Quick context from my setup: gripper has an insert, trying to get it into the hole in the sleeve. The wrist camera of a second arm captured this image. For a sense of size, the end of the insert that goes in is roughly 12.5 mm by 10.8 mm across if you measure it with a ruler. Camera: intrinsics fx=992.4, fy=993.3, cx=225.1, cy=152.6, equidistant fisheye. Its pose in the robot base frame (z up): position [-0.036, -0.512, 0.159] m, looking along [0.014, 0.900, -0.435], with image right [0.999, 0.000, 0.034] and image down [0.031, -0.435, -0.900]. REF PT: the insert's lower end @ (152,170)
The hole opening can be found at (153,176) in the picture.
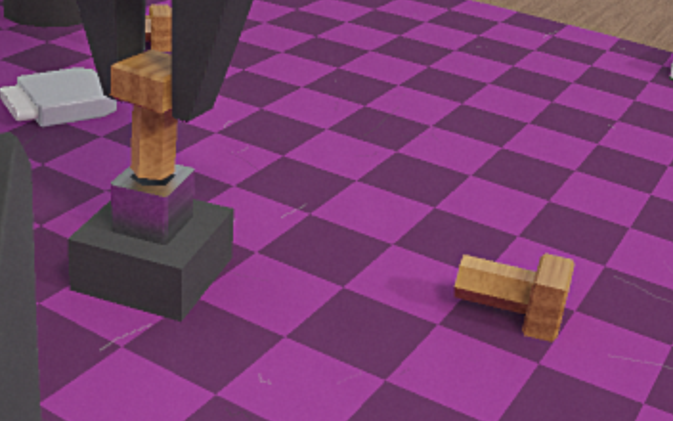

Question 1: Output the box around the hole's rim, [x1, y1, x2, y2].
[131, 166, 175, 185]
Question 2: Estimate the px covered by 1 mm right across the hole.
3.6
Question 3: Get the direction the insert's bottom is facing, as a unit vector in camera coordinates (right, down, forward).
[-0.07, 0.91, 0.42]
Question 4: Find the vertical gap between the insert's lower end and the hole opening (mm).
1.4 mm
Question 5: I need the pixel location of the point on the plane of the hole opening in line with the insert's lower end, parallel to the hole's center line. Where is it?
(152,174)
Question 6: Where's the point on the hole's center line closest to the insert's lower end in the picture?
(153,171)
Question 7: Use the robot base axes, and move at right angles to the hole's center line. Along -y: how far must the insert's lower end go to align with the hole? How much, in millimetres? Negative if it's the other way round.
0.9
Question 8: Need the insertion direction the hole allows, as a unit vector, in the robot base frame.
[0.00, 0.00, -1.00]
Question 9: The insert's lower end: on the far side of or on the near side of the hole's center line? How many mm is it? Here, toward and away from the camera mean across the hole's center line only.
Far side, 0.9 mm
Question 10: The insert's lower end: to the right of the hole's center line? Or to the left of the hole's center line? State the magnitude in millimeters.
Left, 0.2 mm
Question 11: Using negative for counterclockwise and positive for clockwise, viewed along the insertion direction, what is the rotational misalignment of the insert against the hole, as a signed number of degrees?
+11.2°
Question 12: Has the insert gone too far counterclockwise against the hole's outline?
No
